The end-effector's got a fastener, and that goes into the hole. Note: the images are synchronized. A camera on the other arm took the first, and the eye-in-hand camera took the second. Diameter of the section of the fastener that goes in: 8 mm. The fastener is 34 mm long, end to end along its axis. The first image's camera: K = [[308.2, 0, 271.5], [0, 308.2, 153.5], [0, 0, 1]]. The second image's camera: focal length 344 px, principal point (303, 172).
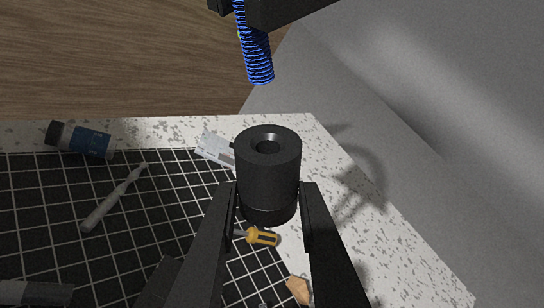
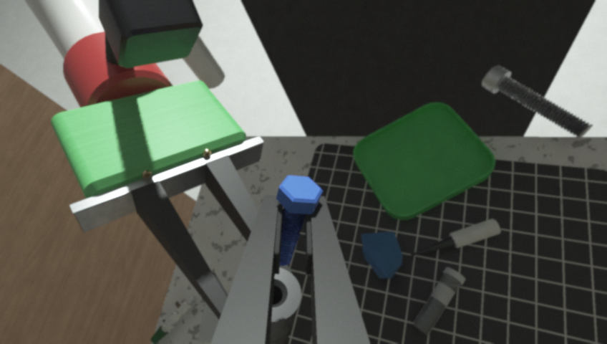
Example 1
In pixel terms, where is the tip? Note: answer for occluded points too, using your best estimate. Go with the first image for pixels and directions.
(261, 78)
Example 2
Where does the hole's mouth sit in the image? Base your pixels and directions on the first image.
(268, 143)
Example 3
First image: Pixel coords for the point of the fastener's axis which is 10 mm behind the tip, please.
(255, 46)
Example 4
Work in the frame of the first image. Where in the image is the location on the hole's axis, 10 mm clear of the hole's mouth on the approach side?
(268, 118)
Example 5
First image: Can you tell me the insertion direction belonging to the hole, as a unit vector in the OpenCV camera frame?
[-0.01, 0.78, 0.62]
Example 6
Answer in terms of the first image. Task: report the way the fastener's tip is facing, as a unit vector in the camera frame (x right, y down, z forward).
[0.15, 0.73, 0.66]
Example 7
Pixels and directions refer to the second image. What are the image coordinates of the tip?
(280, 257)
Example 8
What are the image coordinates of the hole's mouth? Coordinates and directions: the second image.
(272, 292)
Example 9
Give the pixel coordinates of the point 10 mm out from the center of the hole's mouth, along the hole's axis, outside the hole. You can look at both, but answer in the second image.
(274, 280)
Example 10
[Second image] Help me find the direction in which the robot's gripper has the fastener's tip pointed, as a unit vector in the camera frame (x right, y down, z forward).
[-0.23, 0.79, 0.57]
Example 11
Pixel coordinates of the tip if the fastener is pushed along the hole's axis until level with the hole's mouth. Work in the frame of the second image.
(275, 288)
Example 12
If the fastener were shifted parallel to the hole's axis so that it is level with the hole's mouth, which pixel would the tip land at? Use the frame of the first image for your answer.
(262, 144)
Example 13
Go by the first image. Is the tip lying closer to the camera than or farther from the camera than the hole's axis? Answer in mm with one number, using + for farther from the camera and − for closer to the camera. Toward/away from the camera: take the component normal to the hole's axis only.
-0.8
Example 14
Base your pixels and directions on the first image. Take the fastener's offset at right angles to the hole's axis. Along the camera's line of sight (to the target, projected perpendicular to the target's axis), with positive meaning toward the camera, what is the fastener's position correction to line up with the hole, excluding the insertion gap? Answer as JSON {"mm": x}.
{"mm": -0.8}
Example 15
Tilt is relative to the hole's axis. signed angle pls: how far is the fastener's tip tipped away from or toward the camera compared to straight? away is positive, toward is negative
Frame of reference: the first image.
+3°
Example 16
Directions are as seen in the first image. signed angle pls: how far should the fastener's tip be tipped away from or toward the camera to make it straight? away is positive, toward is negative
-3°
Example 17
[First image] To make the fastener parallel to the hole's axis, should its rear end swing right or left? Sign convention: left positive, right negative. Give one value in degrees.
-9
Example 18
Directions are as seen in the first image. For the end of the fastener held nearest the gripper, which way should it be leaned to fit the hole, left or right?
right
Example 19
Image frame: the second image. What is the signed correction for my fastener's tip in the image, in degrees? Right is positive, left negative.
4°
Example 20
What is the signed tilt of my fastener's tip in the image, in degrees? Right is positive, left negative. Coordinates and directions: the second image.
-4°
